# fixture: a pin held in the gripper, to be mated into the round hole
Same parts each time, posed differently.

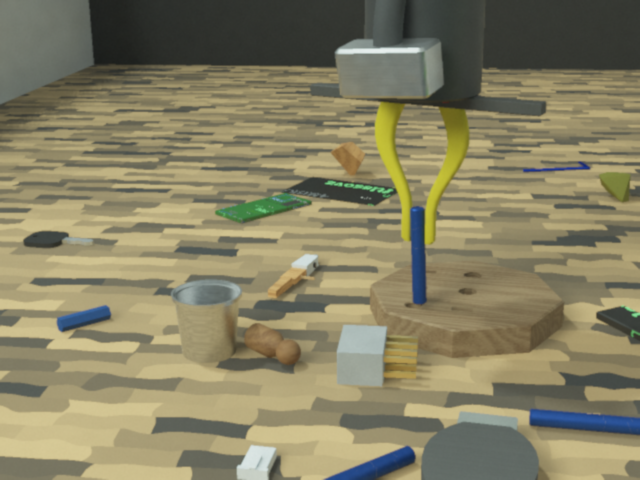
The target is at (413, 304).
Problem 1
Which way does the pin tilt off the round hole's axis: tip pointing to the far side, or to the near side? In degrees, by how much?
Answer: near side, 1 deg
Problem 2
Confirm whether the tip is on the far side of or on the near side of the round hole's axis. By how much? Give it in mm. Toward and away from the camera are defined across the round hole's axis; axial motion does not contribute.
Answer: near side, 2.4 mm

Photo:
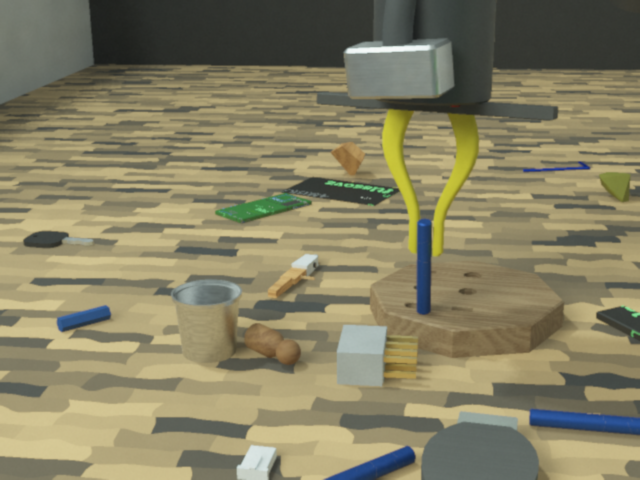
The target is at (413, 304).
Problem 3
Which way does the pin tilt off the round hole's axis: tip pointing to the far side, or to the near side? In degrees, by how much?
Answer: far side, 8 deg
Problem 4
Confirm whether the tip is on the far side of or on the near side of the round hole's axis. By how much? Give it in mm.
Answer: near side, 11.7 mm

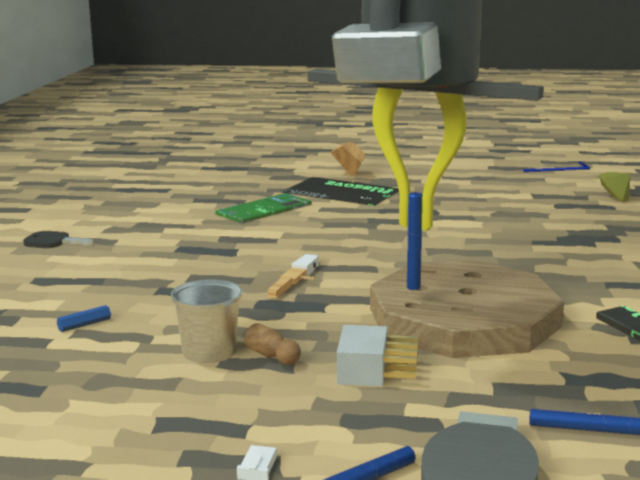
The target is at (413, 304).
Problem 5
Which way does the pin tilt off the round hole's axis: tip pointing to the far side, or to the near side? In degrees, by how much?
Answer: 0 deg
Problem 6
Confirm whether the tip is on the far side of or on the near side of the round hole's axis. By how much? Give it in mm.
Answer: 0.0 mm

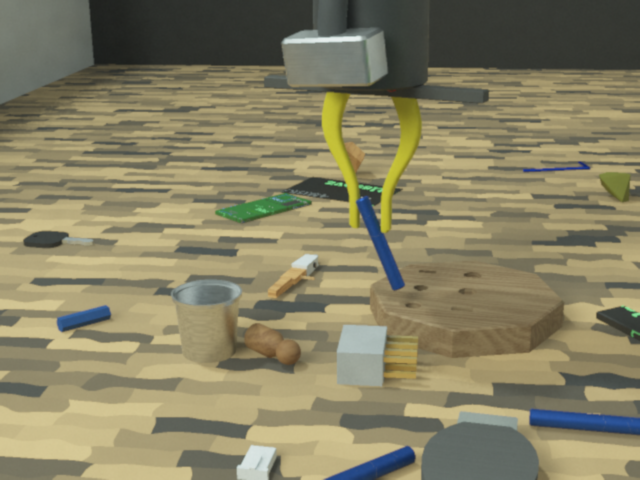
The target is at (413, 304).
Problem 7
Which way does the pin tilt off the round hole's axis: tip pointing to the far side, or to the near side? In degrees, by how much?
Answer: near side, 10 deg
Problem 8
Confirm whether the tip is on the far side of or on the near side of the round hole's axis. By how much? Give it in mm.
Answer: far side, 2.2 mm

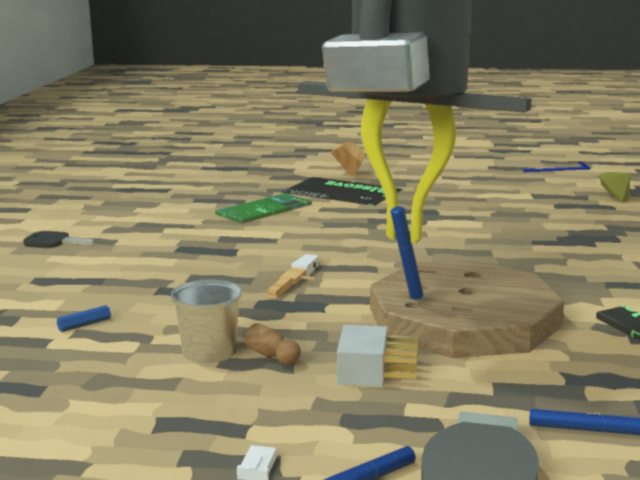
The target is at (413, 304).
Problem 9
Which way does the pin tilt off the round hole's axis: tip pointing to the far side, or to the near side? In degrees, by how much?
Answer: far side, 7 deg
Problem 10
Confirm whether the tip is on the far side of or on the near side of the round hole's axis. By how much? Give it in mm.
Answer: far side, 1.6 mm

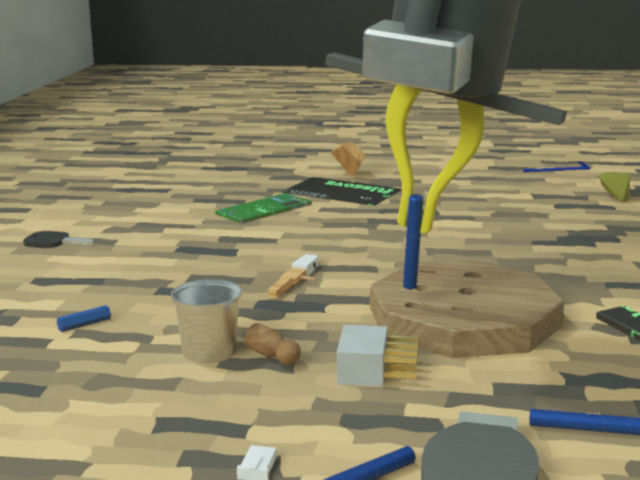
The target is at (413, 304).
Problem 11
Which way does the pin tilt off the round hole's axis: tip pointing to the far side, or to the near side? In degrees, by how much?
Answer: far side, 7 deg
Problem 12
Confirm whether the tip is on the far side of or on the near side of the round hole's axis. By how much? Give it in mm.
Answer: near side, 0.8 mm

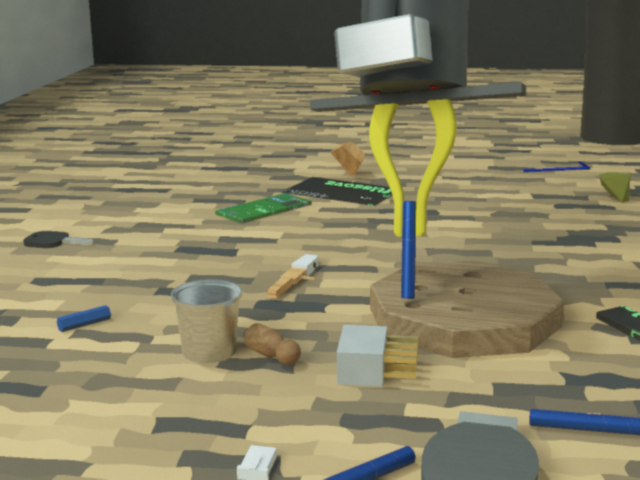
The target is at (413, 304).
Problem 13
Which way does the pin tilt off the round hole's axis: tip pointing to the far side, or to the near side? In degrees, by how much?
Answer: near side, 22 deg
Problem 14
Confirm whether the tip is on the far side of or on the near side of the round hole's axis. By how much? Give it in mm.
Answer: far side, 1.3 mm

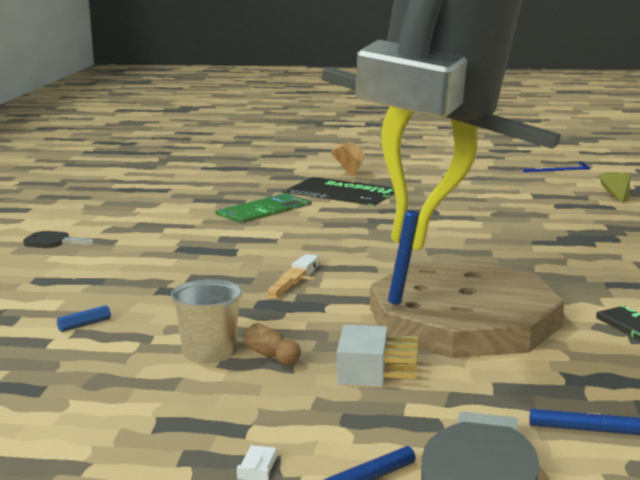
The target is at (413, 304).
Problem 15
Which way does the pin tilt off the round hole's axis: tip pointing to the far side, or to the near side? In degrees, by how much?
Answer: far side, 5 deg
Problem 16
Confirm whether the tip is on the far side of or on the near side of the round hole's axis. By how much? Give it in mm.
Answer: near side, 3.9 mm
